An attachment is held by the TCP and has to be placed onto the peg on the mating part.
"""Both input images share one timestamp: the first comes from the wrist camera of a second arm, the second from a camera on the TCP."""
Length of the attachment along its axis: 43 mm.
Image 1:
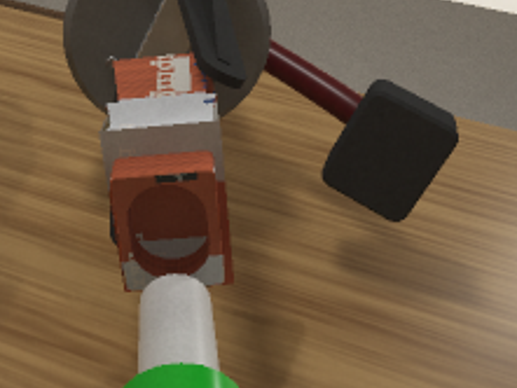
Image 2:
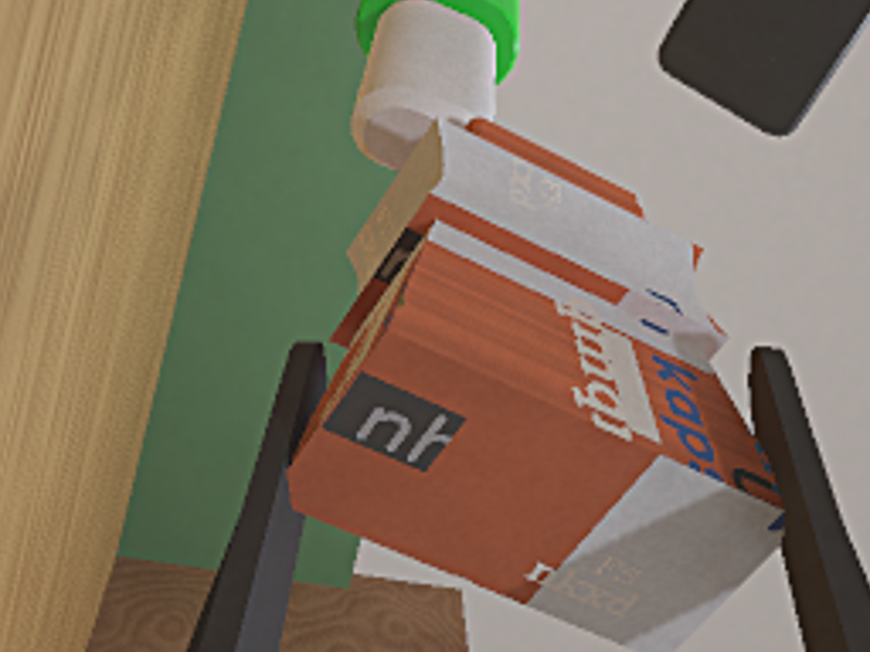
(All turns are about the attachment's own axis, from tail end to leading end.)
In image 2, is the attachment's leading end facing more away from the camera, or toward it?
Away
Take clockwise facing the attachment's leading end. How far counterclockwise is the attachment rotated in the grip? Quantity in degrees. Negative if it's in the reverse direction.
32
